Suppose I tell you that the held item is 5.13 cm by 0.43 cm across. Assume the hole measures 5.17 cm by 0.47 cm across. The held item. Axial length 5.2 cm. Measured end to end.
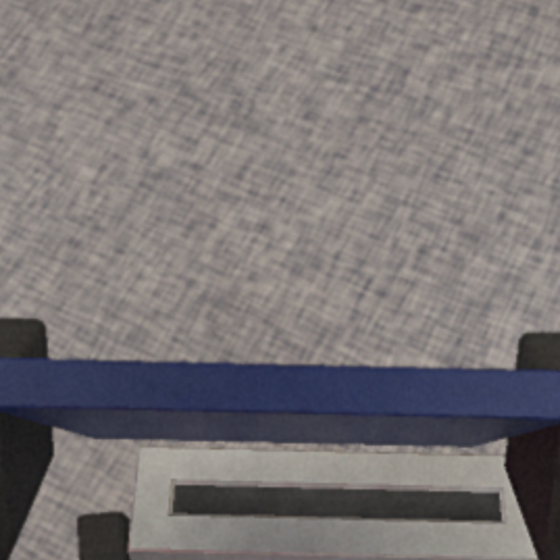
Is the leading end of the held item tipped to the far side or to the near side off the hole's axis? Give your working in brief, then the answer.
If it were straight, the held item would be seen about 24° from end-on
It's seen about 4° from end-on
Its back end leans 24 - 4 = 20° to the near side, so its leading end points to the far side
=> Far side
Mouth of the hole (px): [337, 501]
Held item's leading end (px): [283, 427]
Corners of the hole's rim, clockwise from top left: [174, 483], [500, 491], [502, 519], [172, 511]
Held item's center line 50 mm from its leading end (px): [279, 391]
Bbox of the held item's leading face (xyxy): [93, 406, 472, 447]
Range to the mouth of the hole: 16.9 cm
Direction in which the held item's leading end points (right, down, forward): [-0.01, 0.18, 0.98]
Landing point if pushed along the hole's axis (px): [281, 496]
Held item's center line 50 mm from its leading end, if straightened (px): [290, 211]
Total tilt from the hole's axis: 20°
